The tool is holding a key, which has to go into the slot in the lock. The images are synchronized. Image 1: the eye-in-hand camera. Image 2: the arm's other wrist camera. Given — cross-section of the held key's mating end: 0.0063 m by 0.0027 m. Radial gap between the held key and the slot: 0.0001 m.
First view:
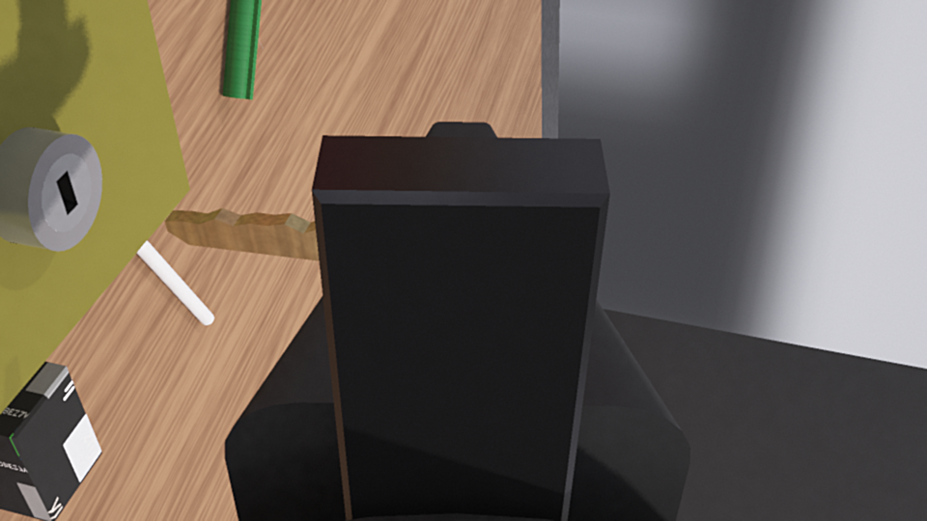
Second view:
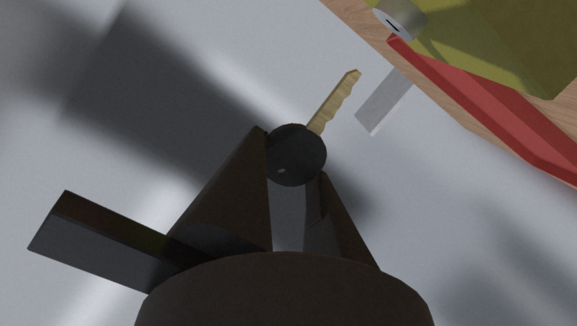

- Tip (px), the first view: (170, 220)
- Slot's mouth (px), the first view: (67, 193)
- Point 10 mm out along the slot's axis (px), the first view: (124, 203)
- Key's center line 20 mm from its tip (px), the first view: (294, 235)
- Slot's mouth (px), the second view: (392, 25)
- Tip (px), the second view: (359, 71)
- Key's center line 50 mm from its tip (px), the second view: (280, 172)
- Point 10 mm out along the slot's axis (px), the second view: (373, 48)
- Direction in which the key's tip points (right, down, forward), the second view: [0.58, -0.75, -0.32]
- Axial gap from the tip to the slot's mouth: 0.0191 m
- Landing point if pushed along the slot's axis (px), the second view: (395, 26)
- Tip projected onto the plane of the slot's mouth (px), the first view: (58, 200)

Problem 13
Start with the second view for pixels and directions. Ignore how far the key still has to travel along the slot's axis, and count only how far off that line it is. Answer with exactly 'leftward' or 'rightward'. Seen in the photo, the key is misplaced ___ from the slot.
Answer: rightward

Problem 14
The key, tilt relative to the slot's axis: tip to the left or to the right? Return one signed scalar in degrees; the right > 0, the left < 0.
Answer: -1.5

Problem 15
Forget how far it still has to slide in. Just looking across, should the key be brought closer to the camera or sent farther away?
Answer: farther away

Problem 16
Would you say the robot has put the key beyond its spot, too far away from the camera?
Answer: No

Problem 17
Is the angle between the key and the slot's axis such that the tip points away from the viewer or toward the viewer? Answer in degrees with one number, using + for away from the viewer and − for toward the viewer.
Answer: -2.9

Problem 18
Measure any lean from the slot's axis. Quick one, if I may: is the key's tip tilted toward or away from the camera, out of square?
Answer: Toward

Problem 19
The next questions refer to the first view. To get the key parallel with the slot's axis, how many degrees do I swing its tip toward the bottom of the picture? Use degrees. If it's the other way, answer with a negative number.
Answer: -3.3

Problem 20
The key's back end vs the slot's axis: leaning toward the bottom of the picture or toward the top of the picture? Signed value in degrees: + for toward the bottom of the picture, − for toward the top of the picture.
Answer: -3.3
